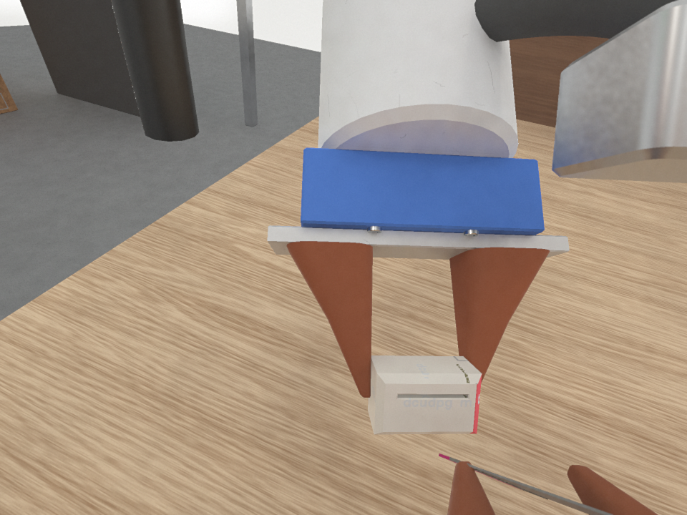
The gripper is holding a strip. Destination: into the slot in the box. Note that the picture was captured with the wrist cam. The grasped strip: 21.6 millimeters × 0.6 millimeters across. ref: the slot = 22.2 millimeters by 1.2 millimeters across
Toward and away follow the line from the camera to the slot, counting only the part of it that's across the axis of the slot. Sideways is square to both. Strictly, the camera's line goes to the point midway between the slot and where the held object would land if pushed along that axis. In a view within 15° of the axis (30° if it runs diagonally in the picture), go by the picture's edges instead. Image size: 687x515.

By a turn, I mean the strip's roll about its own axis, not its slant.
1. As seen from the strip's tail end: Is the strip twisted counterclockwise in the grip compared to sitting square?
no
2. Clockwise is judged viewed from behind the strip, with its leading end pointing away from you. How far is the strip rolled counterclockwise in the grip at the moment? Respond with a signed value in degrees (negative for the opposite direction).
-19
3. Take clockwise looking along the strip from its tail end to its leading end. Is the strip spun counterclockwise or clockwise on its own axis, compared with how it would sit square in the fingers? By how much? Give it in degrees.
clockwise, 19 degrees
